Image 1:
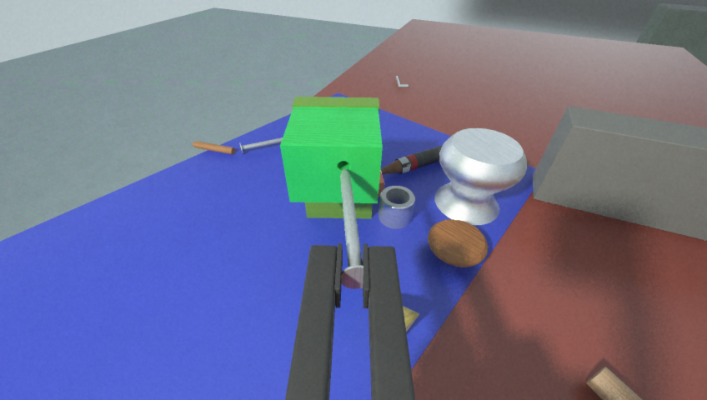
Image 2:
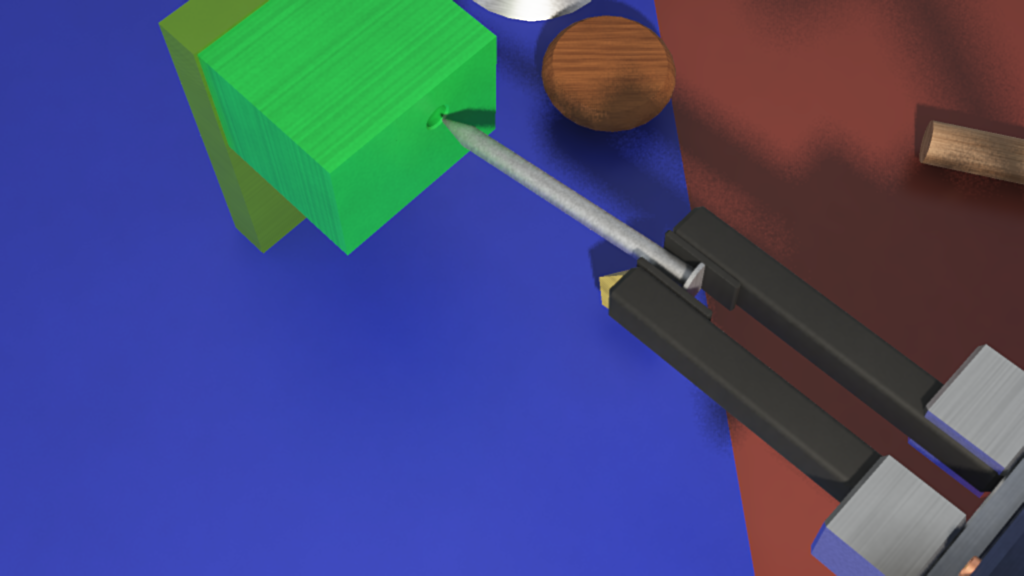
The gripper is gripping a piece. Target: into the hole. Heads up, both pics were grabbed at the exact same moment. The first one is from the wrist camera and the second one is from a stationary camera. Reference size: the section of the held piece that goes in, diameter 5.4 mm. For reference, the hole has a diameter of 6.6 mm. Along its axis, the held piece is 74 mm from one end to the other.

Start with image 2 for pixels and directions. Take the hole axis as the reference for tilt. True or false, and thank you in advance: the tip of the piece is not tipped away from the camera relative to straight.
False
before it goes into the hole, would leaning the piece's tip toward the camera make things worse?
no
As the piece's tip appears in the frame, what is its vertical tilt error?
Tip tilted down
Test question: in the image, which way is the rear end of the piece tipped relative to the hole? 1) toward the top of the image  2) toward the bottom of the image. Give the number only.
1
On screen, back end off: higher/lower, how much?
Higher, 7°
